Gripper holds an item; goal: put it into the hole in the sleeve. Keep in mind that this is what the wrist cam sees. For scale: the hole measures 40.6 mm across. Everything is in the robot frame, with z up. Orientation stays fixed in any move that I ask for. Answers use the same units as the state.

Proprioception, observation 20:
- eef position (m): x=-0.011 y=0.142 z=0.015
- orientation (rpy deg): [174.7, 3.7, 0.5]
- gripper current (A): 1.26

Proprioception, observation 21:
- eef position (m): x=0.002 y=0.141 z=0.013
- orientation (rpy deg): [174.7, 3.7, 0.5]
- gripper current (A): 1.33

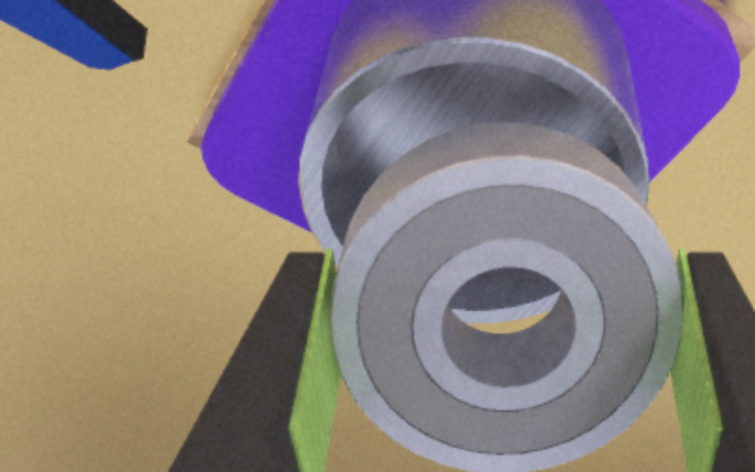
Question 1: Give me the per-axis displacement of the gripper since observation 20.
x=0.013 y=-0.001 z=-0.002
